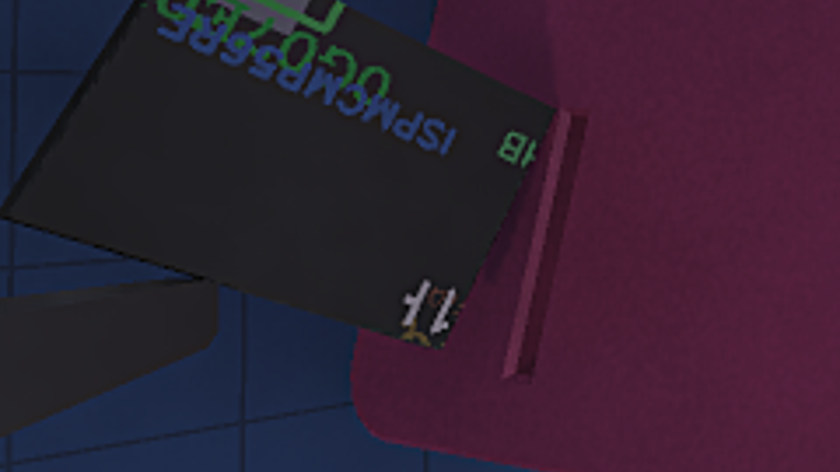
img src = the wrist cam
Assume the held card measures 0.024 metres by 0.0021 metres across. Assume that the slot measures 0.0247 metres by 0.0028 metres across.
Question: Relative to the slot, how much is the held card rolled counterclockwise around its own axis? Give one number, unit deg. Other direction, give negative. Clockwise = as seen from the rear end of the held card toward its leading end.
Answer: 1
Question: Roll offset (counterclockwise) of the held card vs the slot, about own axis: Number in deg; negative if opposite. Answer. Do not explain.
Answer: 1
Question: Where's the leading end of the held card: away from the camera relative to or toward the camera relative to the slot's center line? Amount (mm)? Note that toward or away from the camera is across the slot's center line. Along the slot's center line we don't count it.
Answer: away, 3 mm
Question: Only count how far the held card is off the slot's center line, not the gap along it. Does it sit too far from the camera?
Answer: Yes.
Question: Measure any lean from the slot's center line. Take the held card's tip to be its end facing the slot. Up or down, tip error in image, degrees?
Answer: Down 14°
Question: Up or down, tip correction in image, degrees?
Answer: Up 14°
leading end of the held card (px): (495, 225)
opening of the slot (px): (546, 242)
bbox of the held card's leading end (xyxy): [428, 110, 558, 350]
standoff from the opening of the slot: 3 mm
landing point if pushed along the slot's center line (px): (526, 229)
